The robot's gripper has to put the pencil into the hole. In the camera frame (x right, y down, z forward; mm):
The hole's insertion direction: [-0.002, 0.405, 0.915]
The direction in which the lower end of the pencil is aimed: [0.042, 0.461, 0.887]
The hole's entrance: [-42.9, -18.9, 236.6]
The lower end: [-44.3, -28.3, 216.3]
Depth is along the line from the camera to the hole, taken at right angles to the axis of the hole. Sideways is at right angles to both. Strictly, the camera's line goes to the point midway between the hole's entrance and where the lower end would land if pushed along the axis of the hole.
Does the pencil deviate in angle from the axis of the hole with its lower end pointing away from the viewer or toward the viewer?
toward
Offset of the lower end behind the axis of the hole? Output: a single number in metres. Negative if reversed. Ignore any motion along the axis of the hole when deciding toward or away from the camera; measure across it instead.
+0.0009
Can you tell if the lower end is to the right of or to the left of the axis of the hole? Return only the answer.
left
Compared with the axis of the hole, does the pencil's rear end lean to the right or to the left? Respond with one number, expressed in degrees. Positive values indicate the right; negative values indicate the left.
-1
